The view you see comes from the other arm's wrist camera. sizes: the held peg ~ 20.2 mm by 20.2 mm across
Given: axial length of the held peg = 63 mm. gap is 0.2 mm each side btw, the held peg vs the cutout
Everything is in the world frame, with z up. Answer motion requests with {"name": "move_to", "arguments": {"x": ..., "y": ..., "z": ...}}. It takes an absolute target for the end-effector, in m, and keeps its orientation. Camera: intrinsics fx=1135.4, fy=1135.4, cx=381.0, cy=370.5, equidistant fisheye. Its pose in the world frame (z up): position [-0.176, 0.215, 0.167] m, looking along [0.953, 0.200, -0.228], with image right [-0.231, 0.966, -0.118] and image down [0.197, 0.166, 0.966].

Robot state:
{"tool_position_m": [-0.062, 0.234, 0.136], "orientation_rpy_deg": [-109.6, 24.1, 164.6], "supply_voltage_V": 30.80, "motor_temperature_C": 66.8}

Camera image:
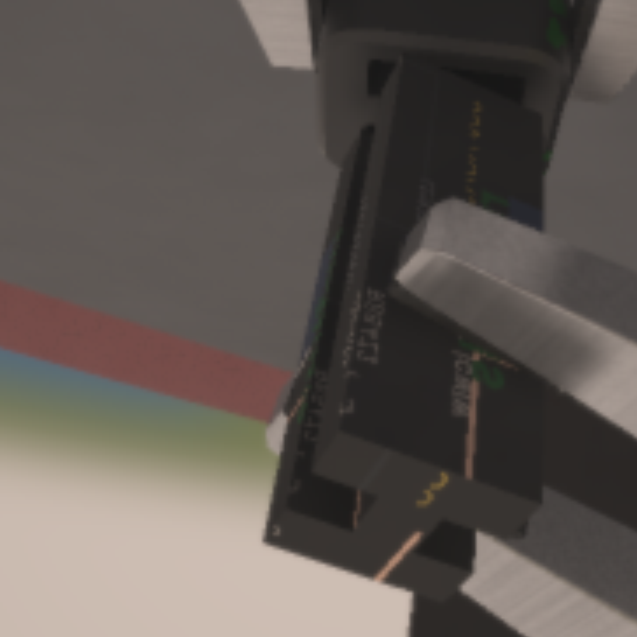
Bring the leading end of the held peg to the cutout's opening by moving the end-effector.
{"name": "move_to", "arguments": {"x": -0.061, "y": 0.234, "z": 0.132}}
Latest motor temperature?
66.8 C
